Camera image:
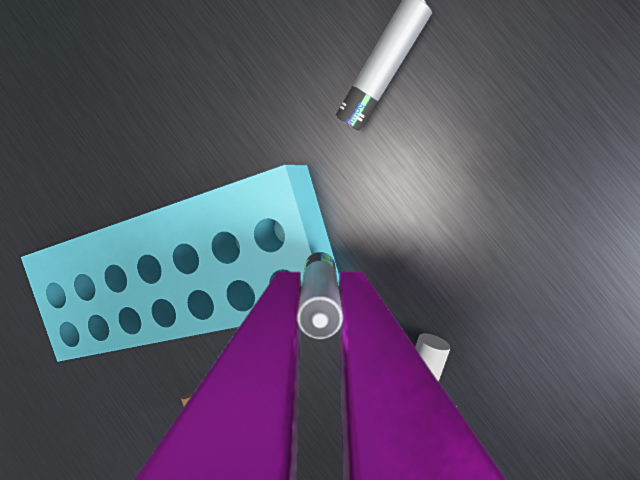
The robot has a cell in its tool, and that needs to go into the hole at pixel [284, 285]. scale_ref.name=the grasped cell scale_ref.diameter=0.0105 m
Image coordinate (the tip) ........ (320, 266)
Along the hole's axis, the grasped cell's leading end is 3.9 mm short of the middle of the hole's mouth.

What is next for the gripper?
Tilt the cell's tail end 18.9 deg left and 2.0 deg toward the top of the picture, pivoting on its tip. Shift the cell 15.0 mm left and 9.4 mm toward the bottom of the picture. Then guide it straight in.
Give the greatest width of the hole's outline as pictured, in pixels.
34
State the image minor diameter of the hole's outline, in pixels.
30
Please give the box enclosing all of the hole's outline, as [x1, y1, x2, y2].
[268, 269, 300, 302]
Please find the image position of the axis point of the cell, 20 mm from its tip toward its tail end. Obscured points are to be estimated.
(320, 285)
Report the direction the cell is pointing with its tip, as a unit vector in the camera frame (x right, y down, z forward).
[0.00, -0.21, 0.98]
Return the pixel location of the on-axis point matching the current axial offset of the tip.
(280, 288)
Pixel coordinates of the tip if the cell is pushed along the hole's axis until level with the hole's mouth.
(323, 264)
